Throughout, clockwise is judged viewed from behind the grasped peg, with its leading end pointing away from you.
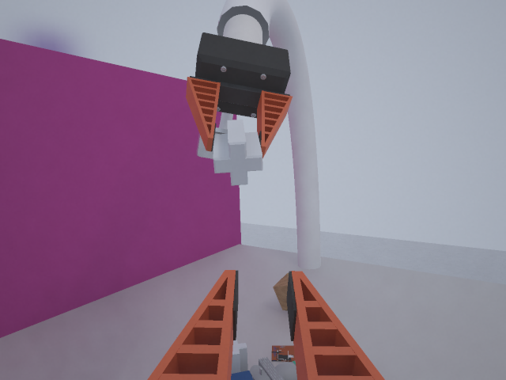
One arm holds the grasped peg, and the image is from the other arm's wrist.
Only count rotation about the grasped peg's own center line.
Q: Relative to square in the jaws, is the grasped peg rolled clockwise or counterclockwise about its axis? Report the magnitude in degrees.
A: Clockwise, 13.0 degrees
